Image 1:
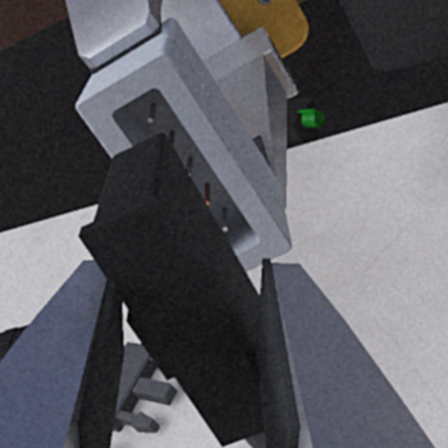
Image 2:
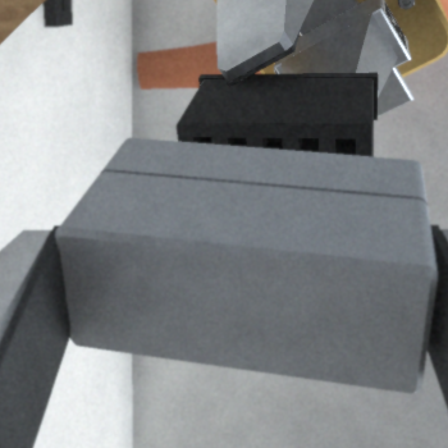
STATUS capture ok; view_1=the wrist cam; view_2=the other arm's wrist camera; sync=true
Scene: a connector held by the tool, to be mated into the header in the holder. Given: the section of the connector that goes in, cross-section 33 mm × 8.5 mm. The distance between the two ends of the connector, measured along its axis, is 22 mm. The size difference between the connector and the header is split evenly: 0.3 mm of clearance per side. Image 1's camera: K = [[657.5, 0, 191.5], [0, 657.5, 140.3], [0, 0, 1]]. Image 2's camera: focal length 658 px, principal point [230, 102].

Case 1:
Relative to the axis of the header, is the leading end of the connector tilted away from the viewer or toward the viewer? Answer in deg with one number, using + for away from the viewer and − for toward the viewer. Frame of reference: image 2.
0.8

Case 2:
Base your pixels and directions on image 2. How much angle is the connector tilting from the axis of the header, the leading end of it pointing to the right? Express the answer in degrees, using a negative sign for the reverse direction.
0.2

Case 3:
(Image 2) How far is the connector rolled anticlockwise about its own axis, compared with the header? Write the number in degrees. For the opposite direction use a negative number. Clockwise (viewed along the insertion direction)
-4.1

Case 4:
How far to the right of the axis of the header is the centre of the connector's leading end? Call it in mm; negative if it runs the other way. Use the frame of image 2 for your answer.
-1.4

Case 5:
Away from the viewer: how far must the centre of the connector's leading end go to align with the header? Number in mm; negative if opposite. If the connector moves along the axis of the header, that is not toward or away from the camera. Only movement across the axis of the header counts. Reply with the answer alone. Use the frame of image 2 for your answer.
0.3

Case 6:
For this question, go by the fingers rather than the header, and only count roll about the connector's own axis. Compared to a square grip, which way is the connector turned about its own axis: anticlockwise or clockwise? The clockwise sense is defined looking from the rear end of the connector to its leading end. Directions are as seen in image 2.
anticlockwise
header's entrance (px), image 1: [188, 180]
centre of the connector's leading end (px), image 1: [192, 235]
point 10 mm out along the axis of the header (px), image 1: [186, 210]
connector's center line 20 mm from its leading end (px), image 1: [190, 325]
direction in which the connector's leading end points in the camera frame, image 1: [0.02, -0.39, 0.92]
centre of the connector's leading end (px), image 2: [272, 146]
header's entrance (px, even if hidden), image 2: [266, 201]
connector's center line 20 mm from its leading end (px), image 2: [286, 98]
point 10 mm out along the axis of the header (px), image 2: [275, 168]
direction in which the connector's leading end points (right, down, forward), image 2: [-0.19, 0.41, -0.89]
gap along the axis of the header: 16.0 mm
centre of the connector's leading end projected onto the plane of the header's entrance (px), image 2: [257, 196]
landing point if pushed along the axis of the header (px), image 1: [195, 184]
